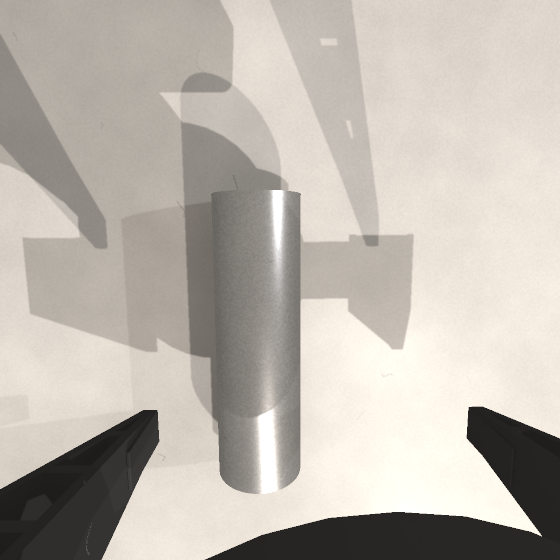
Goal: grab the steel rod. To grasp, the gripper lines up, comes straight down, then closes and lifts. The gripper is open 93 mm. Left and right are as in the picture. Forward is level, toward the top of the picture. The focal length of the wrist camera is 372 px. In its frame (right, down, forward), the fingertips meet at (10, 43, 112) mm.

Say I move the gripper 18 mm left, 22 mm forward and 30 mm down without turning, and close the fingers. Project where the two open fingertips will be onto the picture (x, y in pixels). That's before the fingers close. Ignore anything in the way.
(131, 328) and (381, 326)

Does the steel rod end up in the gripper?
Yes

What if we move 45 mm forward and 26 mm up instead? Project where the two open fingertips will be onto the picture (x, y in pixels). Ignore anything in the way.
(110, 294) and (542, 290)
